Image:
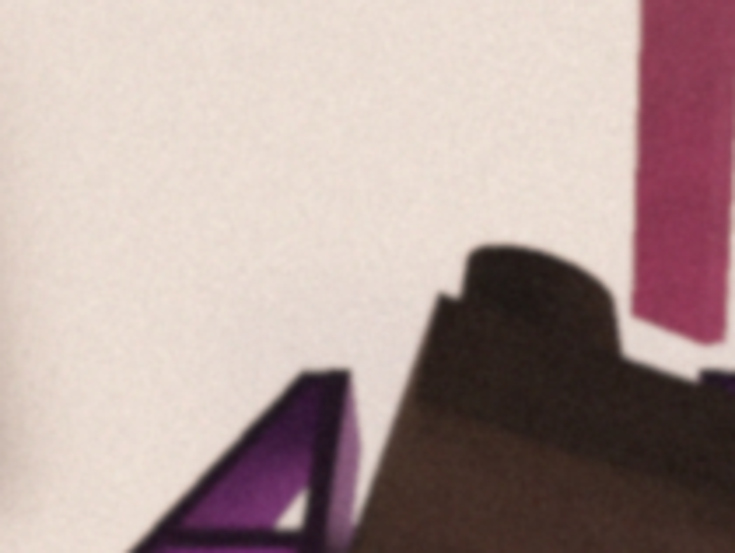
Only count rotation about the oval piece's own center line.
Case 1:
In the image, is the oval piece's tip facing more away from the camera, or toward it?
away

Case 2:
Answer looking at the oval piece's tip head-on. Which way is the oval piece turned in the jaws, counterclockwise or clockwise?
counterclockwise
